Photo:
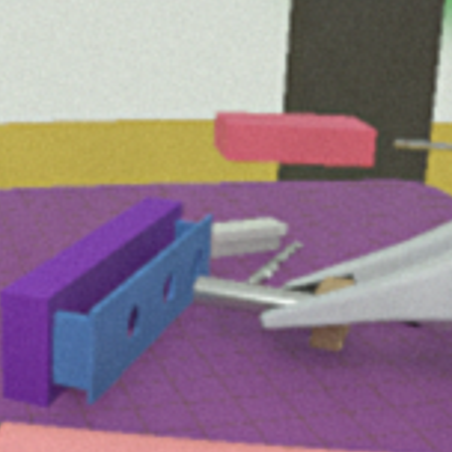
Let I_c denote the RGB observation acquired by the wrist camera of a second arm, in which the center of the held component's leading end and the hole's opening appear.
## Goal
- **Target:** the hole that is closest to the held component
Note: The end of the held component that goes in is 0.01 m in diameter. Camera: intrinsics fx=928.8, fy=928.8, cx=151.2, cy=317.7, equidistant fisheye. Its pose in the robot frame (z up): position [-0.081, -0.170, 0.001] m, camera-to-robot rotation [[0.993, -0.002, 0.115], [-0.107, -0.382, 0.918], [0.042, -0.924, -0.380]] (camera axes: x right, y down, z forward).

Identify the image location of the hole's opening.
(168, 290)
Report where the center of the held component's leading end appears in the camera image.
(198, 291)
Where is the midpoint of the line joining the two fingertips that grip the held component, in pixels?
(274, 305)
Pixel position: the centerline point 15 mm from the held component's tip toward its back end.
(240, 297)
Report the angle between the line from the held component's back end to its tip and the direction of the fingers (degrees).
21
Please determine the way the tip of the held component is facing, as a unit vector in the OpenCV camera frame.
[-0.93, -0.16, 0.32]
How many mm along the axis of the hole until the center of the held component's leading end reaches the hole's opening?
11 mm
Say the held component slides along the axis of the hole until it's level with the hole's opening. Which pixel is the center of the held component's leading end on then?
(168, 286)
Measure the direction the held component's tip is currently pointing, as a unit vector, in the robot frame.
[-0.89, 0.45, -0.01]
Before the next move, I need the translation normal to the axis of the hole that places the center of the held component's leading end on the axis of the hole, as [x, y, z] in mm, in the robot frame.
[0.0, 0.0, -1.5]
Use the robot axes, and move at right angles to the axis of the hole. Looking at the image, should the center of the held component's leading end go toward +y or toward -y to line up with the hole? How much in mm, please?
Can't tell exactly from this view: somewhere between 2 mm -y and 9 mm +y. A closer look or another angle would help.
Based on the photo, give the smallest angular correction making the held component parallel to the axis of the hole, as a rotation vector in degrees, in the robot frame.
[0, 1, 0]
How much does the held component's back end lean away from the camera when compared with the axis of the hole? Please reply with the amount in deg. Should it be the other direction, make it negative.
-1
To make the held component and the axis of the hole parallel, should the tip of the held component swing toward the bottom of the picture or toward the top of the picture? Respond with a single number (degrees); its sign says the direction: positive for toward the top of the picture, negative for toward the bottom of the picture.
1
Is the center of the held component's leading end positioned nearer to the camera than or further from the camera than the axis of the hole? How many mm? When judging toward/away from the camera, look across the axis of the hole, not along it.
Unclear from this view: probably between 6 mm nearer and 8 mm further. A closer look or another angle would help.
